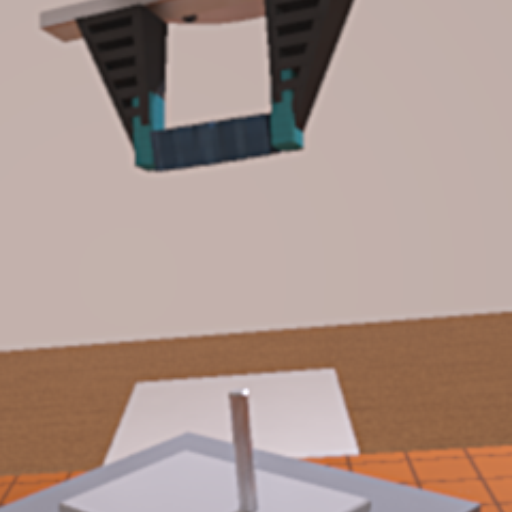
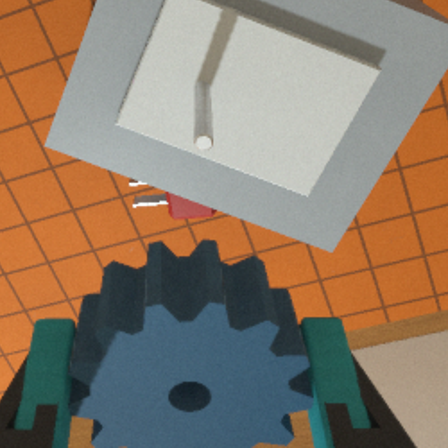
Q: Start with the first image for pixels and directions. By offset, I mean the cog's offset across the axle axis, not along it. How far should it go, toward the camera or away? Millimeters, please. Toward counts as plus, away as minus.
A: -9 mm

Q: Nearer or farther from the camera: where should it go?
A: farther

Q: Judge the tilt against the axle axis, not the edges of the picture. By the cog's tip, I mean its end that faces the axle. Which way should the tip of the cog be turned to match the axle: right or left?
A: Left

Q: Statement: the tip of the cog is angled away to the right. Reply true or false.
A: true

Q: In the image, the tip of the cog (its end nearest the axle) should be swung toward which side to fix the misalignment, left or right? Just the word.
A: left

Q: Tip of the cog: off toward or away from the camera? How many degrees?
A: Toward, 2°

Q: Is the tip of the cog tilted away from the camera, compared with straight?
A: No
